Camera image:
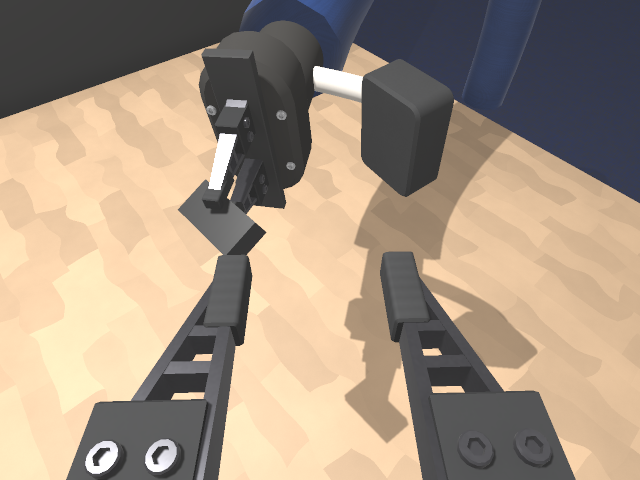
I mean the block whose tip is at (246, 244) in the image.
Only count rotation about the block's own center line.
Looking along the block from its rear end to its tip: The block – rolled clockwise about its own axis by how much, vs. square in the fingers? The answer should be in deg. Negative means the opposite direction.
19

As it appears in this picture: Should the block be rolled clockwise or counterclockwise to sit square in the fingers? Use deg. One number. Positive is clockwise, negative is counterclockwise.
19

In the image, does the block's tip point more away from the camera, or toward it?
Toward

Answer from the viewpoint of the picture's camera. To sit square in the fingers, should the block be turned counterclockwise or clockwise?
Clockwise
